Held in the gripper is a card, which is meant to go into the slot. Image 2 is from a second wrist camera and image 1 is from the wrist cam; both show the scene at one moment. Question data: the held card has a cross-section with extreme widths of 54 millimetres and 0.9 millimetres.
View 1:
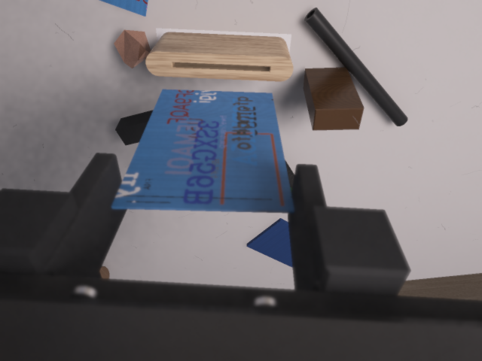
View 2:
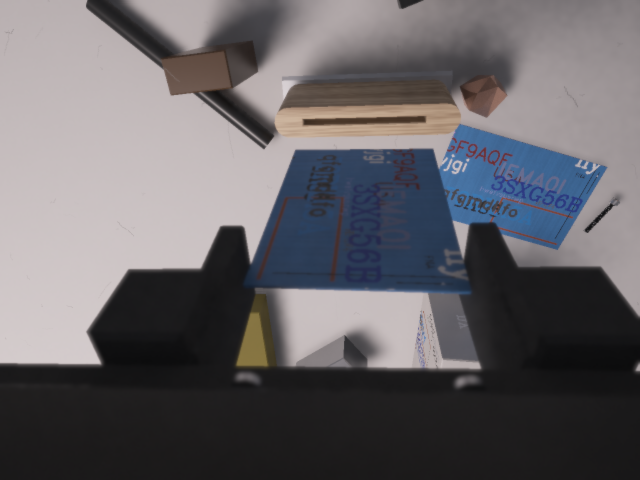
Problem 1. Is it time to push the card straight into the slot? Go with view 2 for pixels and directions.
Yes. It's lined up and straight, so slide it straight in.
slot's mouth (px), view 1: (221, 67)
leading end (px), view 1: (217, 91)
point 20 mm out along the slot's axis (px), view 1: (218, 80)
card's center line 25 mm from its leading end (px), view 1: (214, 115)
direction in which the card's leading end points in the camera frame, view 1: [0.00, -0.62, 0.78]
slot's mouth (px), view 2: (364, 120)
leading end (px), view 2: (363, 150)
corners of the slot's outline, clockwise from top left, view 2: (303, 119), (426, 116), (426, 122), (303, 125)
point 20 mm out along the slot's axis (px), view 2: (364, 136)
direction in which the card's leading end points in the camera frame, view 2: [0.11, -0.56, 0.82]
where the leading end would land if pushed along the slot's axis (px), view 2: (363, 120)
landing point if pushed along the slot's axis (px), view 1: (221, 67)

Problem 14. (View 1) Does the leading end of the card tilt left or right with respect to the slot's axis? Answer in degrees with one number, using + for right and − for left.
-1
